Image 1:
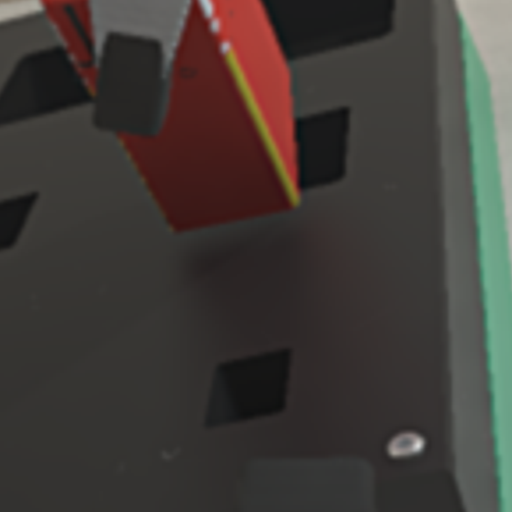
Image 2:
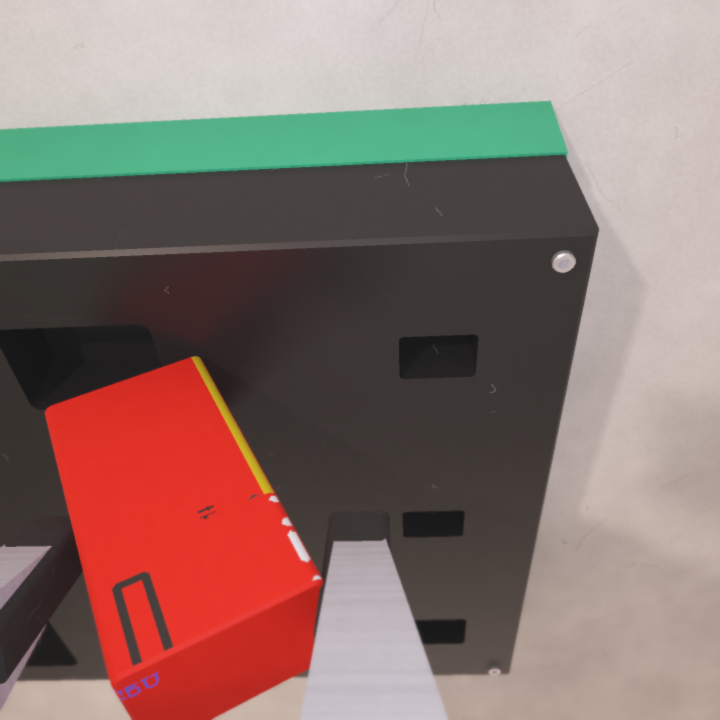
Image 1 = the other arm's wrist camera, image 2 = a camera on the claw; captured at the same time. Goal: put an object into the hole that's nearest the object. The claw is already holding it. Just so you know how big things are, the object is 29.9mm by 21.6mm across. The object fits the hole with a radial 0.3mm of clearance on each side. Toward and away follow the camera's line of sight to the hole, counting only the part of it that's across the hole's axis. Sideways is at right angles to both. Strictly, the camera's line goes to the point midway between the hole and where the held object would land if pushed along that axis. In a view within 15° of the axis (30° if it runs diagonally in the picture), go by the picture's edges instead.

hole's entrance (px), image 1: (286, 155)
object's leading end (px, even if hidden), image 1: (231, 149)
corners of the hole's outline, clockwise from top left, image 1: (234, 133), (351, 104), (344, 180), (215, 211)
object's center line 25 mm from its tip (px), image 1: (185, 55)
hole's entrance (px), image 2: (87, 369)
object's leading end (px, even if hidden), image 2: (138, 419)
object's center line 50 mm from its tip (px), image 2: (219, 626)
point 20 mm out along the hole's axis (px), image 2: (54, 445)
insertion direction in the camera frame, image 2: [0.01, -0.67, 0.74]
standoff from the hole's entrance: 0.0082 m
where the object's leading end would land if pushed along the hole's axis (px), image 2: (148, 390)
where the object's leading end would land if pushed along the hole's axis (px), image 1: (246, 192)
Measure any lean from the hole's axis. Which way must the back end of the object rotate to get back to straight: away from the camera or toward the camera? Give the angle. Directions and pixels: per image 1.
Away from the camera, 28°
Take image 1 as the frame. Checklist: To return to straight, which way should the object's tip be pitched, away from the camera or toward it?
The tip should be pitched 28° toward the camera.
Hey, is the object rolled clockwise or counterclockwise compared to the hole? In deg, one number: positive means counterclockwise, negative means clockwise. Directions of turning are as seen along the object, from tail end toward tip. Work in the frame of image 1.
0
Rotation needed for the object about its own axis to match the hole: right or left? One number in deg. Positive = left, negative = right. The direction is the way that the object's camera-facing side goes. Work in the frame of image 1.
0
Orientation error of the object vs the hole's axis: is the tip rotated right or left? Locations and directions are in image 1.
right
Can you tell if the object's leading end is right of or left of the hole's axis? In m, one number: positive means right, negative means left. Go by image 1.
-0.0085
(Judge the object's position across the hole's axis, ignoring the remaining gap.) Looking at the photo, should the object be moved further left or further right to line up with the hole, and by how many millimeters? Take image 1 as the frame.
Further right, 8.5 mm
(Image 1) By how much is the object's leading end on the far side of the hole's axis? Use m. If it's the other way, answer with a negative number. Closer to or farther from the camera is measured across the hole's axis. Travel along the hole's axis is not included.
-0.0091
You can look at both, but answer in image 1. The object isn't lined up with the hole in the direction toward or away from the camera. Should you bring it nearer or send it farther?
Farther
